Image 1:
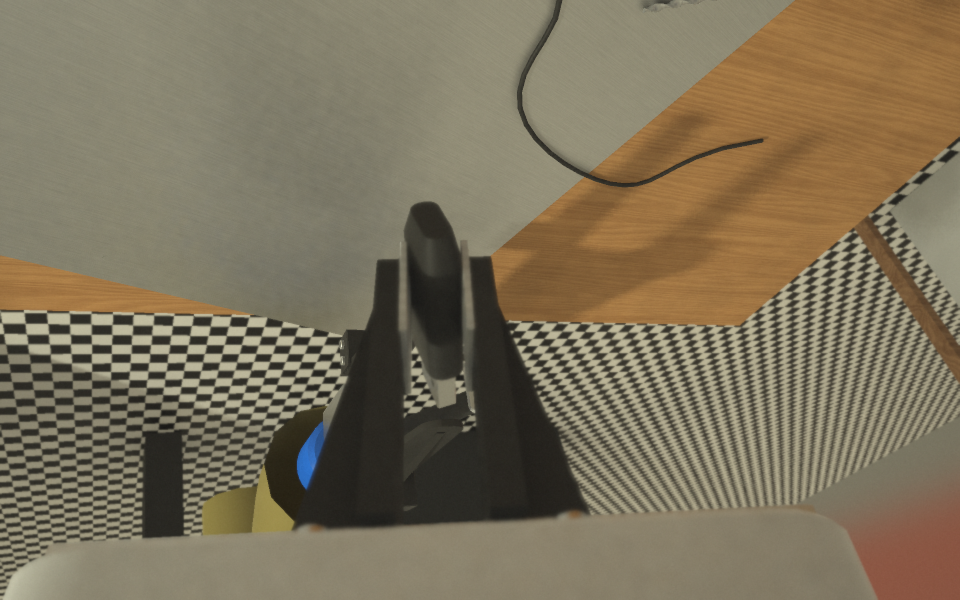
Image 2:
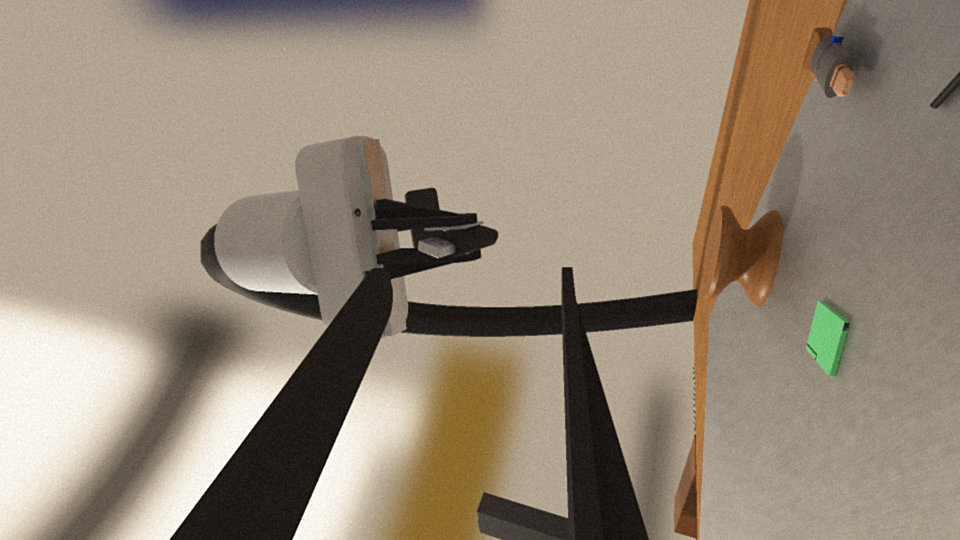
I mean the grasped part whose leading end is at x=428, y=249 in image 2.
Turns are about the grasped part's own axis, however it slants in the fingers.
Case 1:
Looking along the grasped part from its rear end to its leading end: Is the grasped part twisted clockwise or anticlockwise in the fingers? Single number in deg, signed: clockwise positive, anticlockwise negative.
-18
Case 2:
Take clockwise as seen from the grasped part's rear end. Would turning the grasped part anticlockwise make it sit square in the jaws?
No
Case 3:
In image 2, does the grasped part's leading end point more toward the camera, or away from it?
Toward
